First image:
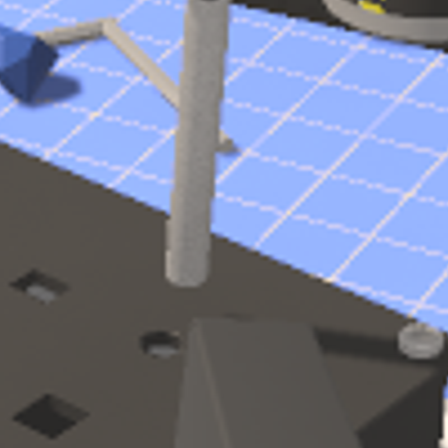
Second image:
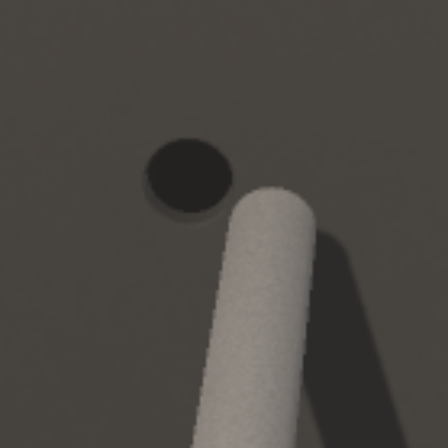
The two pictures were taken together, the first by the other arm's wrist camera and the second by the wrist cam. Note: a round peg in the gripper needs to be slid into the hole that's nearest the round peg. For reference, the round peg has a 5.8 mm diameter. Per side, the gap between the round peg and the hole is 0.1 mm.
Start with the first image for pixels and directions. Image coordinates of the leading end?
(186, 275)
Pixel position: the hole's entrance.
(161, 342)
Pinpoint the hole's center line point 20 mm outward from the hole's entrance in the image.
(161, 218)
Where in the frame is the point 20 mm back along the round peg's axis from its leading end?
(195, 157)
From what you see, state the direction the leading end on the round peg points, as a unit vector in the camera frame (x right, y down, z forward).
[-0.01, 0.75, 0.66]
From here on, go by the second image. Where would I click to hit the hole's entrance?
(189, 183)
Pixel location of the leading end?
(273, 225)
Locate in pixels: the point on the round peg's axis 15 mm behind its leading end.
(259, 326)
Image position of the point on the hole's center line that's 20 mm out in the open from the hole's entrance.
(181, 281)
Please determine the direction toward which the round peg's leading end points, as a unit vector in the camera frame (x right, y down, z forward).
[0.01, -0.55, 0.84]
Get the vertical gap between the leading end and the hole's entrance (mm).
8
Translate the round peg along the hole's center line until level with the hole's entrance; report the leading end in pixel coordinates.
(273, 188)
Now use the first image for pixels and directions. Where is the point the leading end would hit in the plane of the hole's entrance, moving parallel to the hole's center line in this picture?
(185, 324)
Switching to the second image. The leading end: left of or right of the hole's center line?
Right
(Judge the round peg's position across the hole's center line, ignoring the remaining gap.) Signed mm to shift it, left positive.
6 mm
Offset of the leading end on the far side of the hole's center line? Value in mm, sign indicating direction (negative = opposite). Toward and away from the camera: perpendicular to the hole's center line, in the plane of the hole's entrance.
0
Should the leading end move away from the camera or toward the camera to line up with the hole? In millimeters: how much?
0 mm
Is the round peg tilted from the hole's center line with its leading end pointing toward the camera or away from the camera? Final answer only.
Toward
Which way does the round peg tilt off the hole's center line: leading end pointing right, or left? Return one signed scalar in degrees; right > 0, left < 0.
+3
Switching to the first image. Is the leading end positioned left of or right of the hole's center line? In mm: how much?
3 mm right
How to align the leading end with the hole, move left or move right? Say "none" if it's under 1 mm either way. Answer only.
Left
